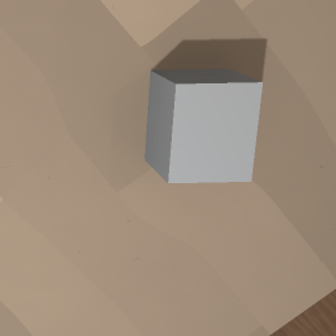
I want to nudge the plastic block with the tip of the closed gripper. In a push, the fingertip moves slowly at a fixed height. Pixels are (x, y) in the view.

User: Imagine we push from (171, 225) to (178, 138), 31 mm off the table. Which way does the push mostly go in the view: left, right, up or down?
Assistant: up

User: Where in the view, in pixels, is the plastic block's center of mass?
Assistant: (199, 124)

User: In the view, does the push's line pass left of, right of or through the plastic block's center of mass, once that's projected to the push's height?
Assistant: Left of it

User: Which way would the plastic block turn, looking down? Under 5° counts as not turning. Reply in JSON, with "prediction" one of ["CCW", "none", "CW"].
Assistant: {"prediction": "CW"}
